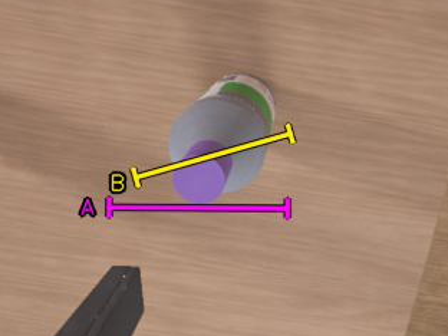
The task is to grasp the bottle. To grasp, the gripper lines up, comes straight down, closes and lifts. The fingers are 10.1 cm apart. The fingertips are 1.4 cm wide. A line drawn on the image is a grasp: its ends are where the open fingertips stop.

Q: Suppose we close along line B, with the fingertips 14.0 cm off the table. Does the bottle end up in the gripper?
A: Yes.
